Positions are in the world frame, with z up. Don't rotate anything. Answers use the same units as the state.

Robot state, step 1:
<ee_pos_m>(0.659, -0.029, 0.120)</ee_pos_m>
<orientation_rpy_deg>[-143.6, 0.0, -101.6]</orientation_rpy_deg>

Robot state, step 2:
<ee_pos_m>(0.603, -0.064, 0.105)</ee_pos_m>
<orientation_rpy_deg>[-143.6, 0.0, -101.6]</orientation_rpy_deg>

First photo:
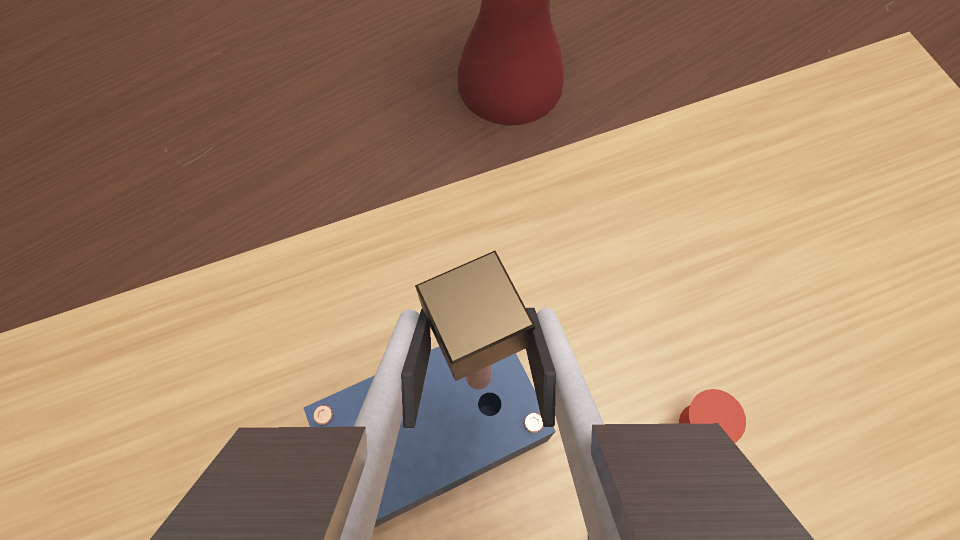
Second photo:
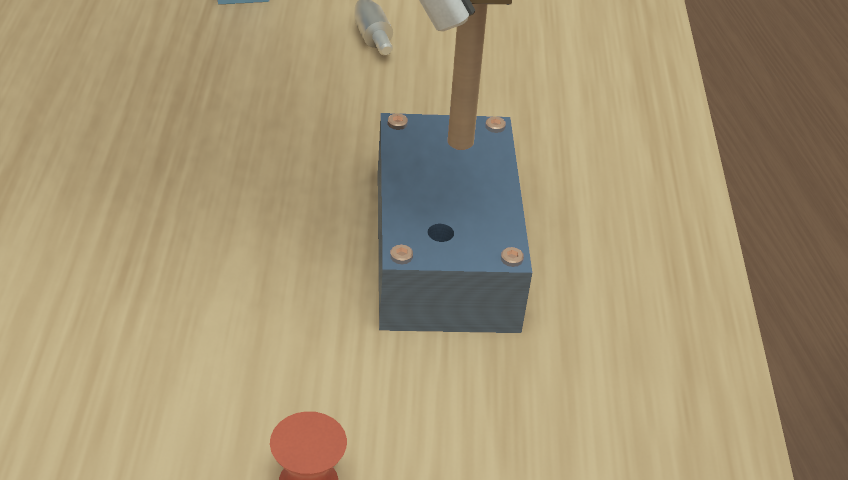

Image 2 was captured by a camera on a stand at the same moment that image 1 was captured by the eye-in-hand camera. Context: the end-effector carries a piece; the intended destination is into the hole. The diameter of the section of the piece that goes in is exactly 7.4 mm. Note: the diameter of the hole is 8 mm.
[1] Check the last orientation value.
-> [-143.6, 0.0, -101.6]

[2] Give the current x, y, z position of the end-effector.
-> (0.603, -0.064, 0.105)

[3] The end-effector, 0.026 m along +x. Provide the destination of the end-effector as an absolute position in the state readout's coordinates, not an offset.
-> (0.629, -0.064, 0.105)
